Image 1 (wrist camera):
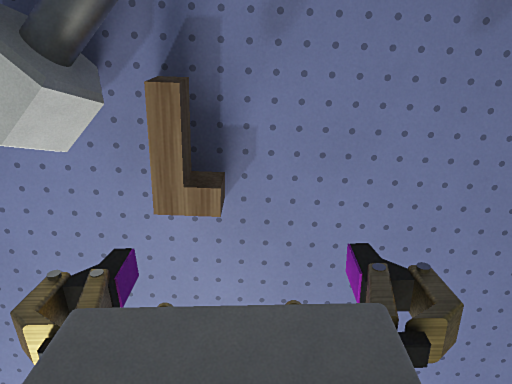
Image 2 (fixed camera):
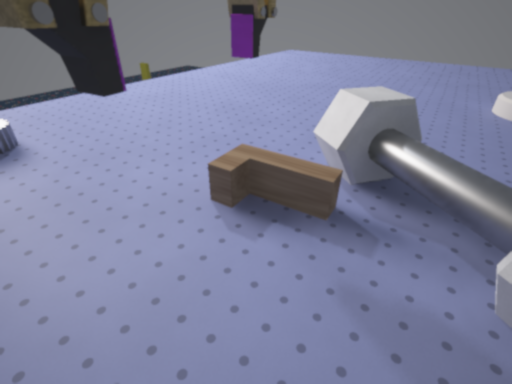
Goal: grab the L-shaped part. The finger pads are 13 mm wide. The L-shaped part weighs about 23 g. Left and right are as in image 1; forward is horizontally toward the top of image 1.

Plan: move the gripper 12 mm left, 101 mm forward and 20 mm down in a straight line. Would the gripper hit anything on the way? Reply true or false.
false
